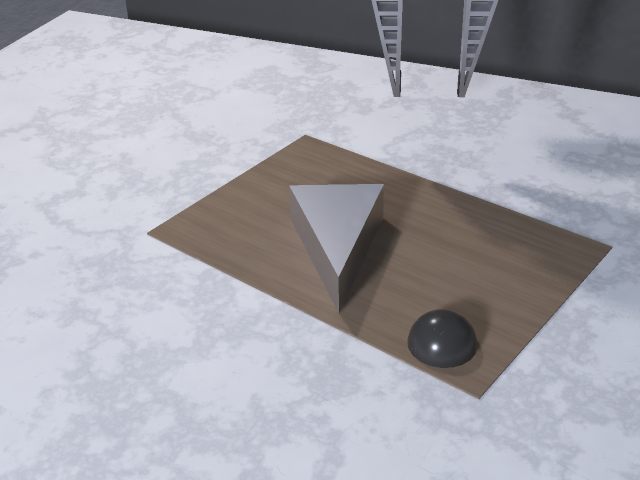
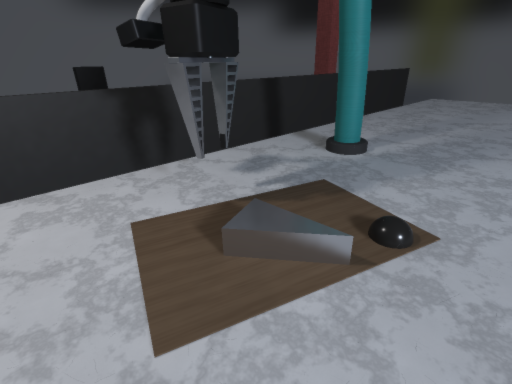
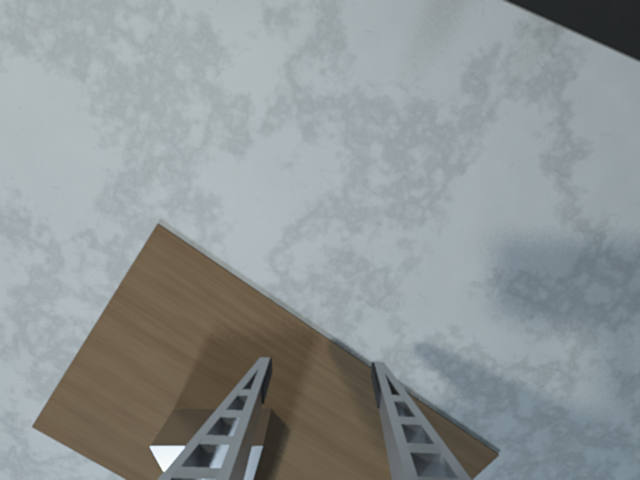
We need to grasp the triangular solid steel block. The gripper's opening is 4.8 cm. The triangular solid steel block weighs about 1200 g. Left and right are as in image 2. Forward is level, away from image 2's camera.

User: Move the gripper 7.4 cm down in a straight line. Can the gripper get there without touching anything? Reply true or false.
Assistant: false
